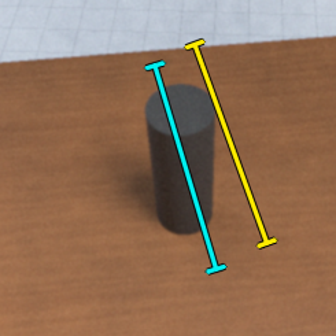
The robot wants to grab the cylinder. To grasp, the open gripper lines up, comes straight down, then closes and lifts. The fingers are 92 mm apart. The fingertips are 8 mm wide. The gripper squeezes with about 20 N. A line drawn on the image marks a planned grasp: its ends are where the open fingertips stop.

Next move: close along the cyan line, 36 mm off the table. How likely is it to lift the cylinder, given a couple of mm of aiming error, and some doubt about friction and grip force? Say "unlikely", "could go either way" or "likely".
likely
